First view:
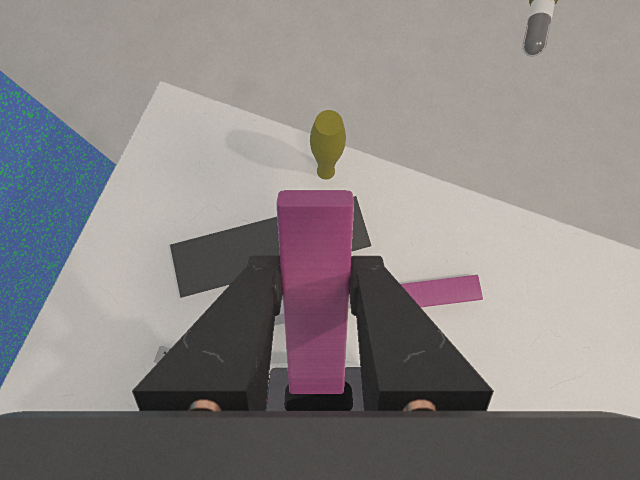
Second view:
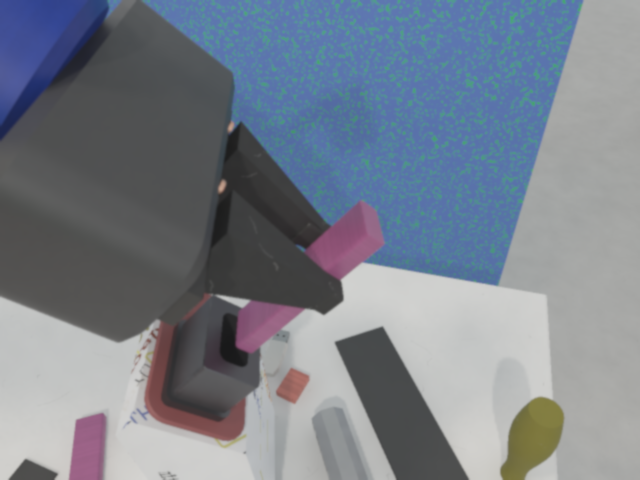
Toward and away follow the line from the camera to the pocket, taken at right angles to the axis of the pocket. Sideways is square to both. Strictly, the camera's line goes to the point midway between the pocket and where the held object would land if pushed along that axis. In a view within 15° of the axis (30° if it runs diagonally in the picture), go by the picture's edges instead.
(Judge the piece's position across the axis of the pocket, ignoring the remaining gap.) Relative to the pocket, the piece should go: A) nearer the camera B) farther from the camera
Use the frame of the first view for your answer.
A
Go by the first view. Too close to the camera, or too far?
Too far.
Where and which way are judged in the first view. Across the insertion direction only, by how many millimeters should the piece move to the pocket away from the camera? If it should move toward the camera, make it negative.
-1 mm
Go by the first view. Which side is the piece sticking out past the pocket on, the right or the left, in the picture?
left
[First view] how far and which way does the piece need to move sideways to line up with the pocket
1 mm right
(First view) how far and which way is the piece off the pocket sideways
1 mm left
